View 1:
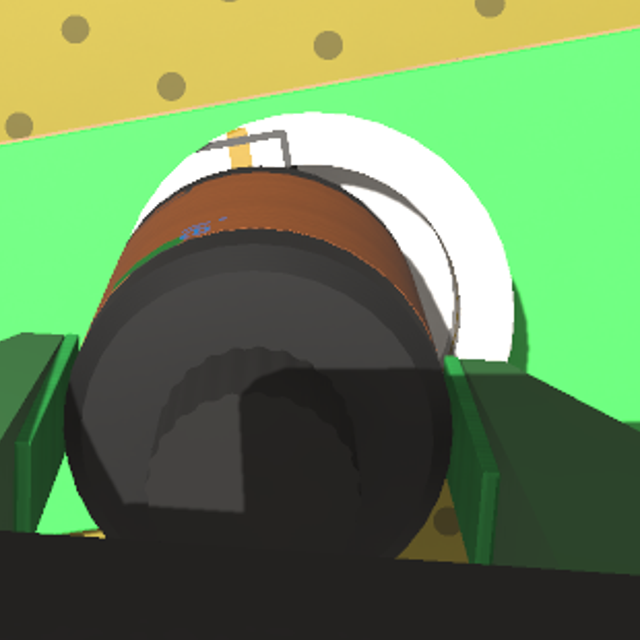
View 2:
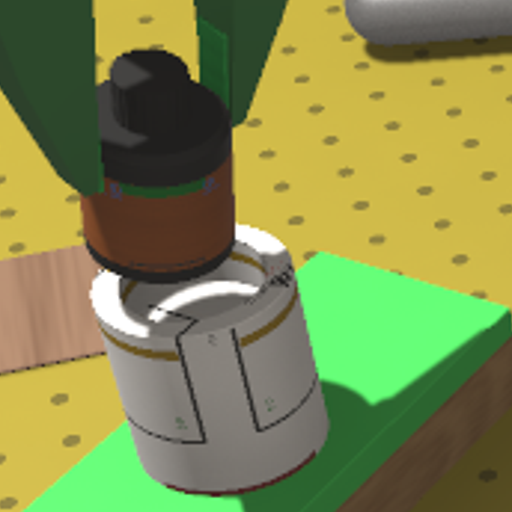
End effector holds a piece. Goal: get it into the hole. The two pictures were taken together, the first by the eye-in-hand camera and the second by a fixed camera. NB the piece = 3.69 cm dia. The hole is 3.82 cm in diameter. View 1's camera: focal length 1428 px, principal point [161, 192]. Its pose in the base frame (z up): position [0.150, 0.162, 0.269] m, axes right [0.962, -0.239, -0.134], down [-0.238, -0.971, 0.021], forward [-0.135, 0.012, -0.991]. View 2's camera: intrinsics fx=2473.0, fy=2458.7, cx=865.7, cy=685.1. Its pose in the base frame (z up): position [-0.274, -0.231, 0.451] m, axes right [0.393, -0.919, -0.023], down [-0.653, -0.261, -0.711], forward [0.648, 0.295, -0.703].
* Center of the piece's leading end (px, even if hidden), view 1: [262, 311]
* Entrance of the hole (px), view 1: [311, 310]
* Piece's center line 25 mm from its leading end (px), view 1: [258, 383]
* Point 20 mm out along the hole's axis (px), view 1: [306, 328]
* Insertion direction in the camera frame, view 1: [0.13, -0.02, 0.99]
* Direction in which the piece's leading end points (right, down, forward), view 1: [0.08, -0.22, 0.97]
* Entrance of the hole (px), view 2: [192, 278]
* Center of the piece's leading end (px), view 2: [160, 241]
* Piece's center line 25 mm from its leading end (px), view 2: [155, 163]
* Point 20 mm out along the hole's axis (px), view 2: [175, 212]
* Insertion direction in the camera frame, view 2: [0.02, 0.71, 0.70]
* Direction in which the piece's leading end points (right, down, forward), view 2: [-0.16, 0.64, 0.75]
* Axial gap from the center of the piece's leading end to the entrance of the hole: 13.9 mm
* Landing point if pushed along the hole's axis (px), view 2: [172, 286]
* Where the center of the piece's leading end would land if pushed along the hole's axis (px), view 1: [268, 300]

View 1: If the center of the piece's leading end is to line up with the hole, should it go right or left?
Right

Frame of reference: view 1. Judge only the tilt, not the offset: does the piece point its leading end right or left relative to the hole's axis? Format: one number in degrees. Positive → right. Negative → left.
-2.7

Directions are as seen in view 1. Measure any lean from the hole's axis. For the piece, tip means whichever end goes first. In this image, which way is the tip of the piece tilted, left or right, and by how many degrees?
Left, 2.7 degrees

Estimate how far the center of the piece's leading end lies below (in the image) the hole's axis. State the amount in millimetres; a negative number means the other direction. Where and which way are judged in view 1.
-1.2

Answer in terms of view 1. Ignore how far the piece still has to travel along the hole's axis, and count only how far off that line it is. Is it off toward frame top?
Yes

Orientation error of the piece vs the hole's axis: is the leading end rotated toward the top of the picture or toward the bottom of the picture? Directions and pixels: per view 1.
Up

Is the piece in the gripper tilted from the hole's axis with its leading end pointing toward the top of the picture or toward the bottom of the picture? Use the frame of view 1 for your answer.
Up
